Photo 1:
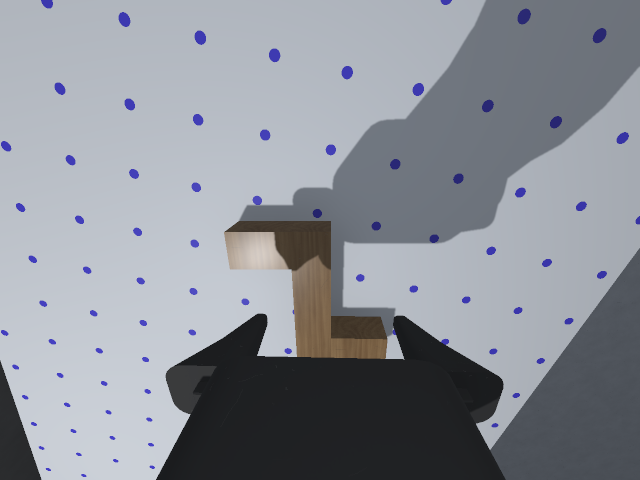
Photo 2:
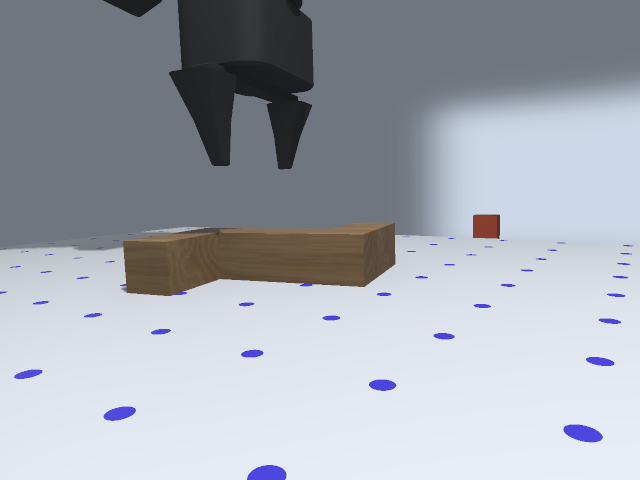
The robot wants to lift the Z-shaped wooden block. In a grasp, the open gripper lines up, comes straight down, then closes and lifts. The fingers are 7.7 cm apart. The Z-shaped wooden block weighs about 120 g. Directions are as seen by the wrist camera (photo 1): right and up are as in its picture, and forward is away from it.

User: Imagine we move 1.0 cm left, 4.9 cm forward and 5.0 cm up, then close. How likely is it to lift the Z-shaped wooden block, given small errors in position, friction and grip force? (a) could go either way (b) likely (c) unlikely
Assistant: c

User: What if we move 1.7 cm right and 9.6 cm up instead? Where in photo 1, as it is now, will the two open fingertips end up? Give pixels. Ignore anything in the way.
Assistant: (295, 164) and (421, 162)

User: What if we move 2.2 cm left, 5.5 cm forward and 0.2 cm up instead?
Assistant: (255, 295) and (347, 296)

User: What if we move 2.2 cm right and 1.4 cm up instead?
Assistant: (303, 295) and (429, 297)

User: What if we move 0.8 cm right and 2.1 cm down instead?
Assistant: (280, 353) and (407, 356)
